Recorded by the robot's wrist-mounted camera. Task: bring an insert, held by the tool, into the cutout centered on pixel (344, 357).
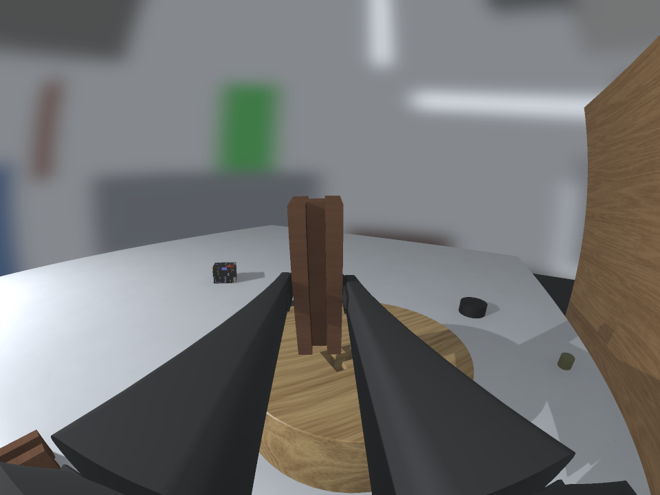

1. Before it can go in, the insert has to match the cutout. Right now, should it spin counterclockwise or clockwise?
counterclockwise
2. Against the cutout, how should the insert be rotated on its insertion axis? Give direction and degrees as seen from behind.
Anticlockwise 25.5°
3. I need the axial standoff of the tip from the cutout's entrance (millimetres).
18
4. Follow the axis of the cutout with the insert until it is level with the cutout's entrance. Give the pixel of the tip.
[319, 366]
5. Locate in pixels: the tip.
[319, 341]
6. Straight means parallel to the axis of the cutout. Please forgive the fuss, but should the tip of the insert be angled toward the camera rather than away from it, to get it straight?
Yes
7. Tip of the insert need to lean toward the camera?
Yes
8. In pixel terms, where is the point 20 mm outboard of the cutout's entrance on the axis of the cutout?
[346, 330]
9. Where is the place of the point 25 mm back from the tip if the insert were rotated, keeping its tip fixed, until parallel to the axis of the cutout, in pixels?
[320, 301]
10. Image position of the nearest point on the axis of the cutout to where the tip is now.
[345, 332]
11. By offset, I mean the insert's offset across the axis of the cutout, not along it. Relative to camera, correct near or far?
Far
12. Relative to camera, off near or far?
Near
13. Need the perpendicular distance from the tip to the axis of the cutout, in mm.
19
